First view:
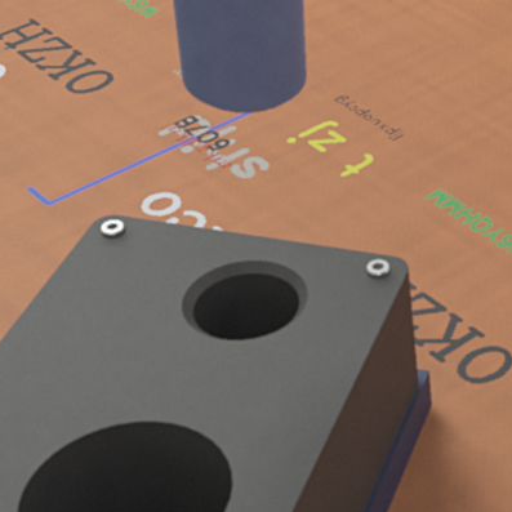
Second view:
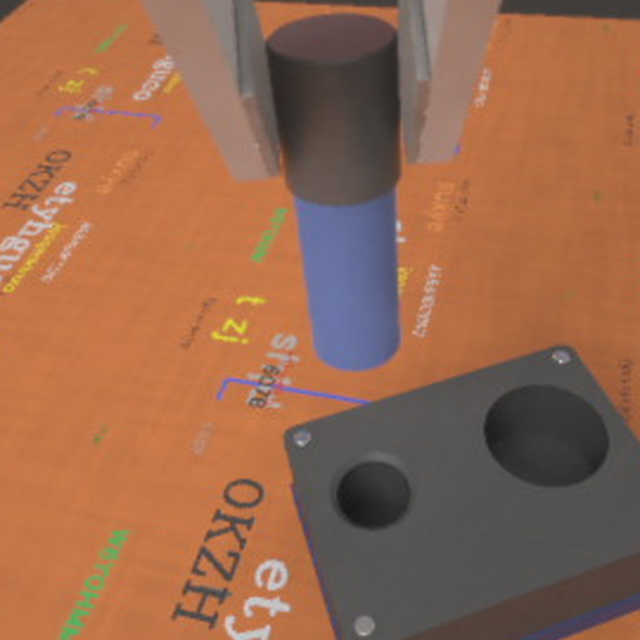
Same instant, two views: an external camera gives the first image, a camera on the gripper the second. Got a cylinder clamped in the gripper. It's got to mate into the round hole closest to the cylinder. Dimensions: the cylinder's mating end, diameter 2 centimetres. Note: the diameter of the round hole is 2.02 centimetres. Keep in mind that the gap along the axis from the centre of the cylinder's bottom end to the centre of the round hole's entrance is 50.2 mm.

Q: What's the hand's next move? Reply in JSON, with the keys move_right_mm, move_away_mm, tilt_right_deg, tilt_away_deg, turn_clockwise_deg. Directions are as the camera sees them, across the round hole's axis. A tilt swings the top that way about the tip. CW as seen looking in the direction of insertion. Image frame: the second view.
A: {"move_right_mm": 0.6, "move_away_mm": -8.7, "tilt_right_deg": -1, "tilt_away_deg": -6, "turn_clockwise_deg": 0}
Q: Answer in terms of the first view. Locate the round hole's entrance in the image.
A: (245, 299)
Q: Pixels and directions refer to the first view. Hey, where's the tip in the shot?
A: (245, 80)
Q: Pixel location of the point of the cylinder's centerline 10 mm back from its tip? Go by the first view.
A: (241, 28)
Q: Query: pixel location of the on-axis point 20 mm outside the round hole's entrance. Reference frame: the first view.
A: (228, 215)
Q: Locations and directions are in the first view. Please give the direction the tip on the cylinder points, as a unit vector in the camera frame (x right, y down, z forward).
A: [-0.12, 0.68, 0.72]
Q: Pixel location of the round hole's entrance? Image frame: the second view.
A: (373, 489)
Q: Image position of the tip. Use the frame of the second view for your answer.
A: (356, 343)
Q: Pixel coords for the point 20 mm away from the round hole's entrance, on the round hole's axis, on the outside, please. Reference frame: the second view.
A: (369, 448)
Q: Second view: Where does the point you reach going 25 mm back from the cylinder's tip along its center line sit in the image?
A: (349, 255)
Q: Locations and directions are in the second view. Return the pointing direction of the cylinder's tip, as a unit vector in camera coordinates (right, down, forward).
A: [0.06, 0.76, 0.64]
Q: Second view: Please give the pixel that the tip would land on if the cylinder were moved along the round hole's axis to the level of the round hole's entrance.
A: (368, 461)
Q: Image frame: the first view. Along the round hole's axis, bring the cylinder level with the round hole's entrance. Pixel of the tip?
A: (284, 311)
